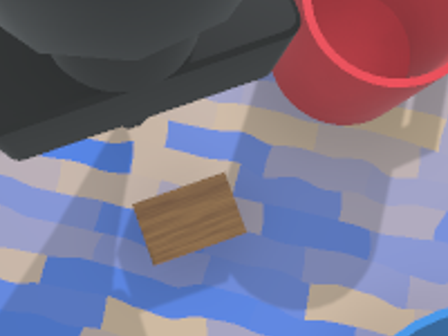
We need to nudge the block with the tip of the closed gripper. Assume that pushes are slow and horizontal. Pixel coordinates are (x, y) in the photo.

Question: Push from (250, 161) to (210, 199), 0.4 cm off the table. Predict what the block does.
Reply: It slides along with almost no turn.
